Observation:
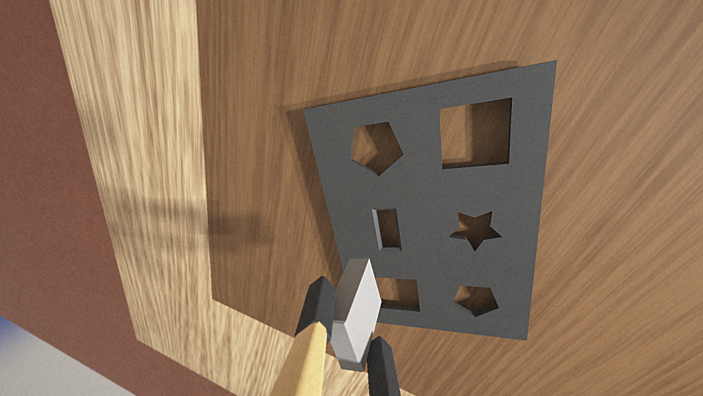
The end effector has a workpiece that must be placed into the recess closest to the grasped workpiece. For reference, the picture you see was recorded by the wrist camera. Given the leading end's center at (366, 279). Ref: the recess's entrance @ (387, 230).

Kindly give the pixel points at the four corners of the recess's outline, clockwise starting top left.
(375, 211), (393, 210), (398, 249), (381, 248)

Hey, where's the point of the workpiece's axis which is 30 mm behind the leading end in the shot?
(347, 334)

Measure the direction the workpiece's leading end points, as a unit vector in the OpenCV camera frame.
[0.29, -0.42, 0.86]

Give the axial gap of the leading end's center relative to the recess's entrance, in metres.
0.0448 m

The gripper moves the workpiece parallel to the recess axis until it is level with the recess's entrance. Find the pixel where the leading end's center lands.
(383, 230)

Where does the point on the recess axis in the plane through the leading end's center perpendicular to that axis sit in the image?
(371, 280)

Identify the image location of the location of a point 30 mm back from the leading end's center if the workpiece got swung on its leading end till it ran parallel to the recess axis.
(347, 334)

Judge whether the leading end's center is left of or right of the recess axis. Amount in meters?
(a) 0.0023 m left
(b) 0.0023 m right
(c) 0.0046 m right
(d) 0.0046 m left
a

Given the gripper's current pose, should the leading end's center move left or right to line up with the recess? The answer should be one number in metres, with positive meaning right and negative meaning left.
0.0023

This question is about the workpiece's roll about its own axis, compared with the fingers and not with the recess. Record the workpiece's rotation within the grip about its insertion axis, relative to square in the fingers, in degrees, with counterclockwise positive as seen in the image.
-26°

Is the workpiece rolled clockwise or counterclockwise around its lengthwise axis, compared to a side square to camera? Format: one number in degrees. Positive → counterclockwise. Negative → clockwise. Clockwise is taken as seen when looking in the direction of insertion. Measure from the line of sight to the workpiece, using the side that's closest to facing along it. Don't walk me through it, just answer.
28

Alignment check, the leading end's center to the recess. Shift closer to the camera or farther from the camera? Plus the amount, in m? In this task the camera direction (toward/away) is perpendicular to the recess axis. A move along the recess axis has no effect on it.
closer, 0.0007 m

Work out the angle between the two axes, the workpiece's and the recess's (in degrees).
0 degrees
